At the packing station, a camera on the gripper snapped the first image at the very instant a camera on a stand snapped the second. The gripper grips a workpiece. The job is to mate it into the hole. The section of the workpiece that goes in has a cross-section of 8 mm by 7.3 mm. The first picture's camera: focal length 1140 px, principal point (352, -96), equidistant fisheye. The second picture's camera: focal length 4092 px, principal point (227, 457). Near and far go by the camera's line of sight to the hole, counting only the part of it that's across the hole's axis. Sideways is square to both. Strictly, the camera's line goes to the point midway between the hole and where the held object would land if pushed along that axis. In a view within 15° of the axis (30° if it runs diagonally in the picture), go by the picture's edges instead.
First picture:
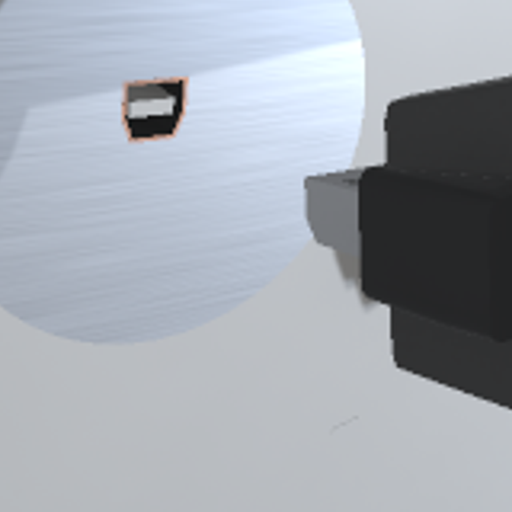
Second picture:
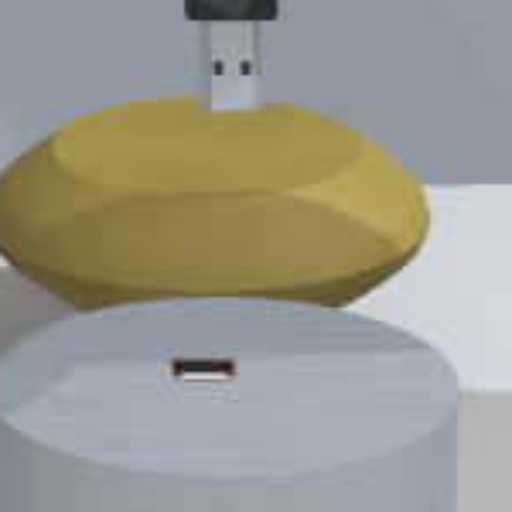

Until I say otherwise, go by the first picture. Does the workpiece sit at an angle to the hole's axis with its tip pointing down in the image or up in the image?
down
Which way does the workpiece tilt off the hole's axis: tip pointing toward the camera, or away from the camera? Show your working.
Tip at (336, 205)
20 mm back along its center line: (459, 239)
If it were straight, that would be at (457, 290)
The difference has a component of 22.6 px toward the camera
At about 6.79 px/mm, that's 22.6 / 6.79 = 3.3 mm
Its tail end leans asin(3.3 / 20) = 9° that way, so its tip points away from the camera
Final answer: away
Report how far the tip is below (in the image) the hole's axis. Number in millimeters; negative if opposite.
-4.1
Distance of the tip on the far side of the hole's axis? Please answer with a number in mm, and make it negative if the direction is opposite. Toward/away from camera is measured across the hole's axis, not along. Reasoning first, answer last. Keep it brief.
The first picture: tip at (336, 205), hole at (154, 110)
The second picture: tip at (231, 110), hole at (204, 370)
Let g be the gap along the axis, d the offset away from the first picture's camera, and s the offset downward in the first picture
s ≈ -4.1 mm
In the first picture it looks 21.2 mm out along the axis: 0.56 g + 0.83 d + 0.02 s = 21.2
In the second picture it looks 34.4 mm out along the axis: 0.93 g - 0.22 d - 0.3 s = 34.4
Solving: g = 36.0 mm, d = 1.4 mm
Final answer: 1.4
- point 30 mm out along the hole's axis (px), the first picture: (275, 206)
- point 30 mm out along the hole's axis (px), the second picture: (205, 160)
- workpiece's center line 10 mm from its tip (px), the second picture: (230, 34)
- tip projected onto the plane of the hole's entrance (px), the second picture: (229, 364)
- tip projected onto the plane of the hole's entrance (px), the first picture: (179, 90)
